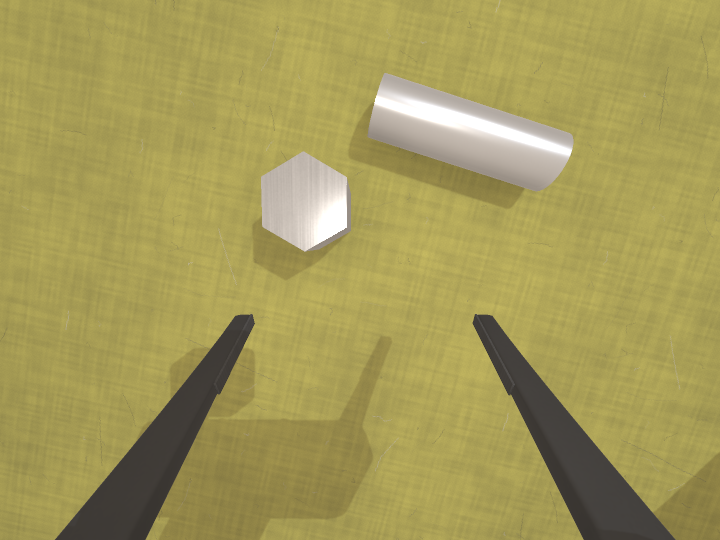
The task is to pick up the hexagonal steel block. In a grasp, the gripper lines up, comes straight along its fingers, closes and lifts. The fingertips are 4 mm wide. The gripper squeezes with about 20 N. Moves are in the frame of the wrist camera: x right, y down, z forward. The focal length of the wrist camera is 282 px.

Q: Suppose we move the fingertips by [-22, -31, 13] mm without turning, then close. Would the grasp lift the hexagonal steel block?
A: No.

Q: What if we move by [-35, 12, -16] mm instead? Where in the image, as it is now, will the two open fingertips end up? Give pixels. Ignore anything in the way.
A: [112, 371] and [375, 371]

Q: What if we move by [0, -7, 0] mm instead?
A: [253, 299] and [473, 299]

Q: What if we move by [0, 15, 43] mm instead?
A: [286, 334] and [438, 334]

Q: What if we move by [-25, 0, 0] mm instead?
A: [183, 318] and [402, 318]
